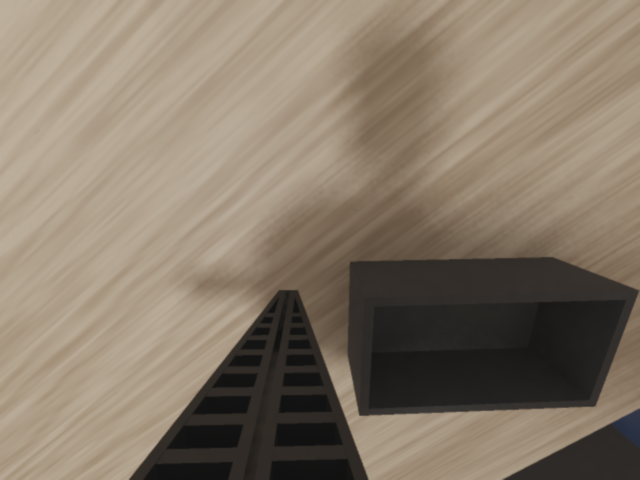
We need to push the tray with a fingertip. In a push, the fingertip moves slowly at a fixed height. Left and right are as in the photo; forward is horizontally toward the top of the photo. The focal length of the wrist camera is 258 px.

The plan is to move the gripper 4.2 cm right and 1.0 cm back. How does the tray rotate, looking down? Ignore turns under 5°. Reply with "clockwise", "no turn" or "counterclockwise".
no turn

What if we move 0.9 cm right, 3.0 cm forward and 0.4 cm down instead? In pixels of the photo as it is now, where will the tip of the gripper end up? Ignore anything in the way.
[306, 237]

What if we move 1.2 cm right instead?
[315, 301]

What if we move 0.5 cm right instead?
[298, 301]

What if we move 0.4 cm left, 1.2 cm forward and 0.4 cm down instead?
[280, 275]
